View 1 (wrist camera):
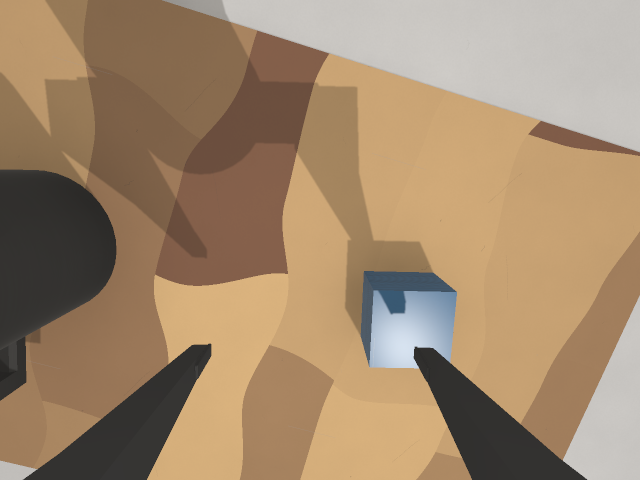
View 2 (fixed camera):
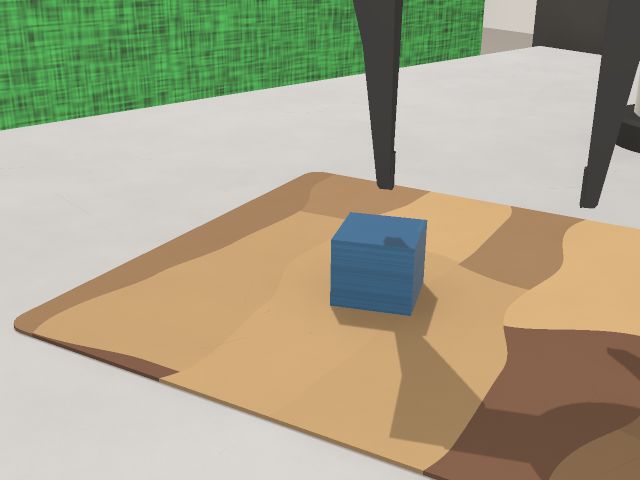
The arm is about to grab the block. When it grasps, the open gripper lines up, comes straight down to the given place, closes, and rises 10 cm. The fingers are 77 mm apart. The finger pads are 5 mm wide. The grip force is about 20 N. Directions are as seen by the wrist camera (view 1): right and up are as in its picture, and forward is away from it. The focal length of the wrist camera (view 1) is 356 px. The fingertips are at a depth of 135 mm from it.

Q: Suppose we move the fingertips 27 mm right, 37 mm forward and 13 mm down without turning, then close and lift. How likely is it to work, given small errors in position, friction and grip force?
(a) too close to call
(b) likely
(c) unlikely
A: c

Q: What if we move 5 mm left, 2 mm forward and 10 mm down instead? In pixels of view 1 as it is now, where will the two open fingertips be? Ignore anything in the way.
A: (201, 372) and (400, 375)

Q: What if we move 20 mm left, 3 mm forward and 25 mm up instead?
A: (163, 282) and (361, 285)
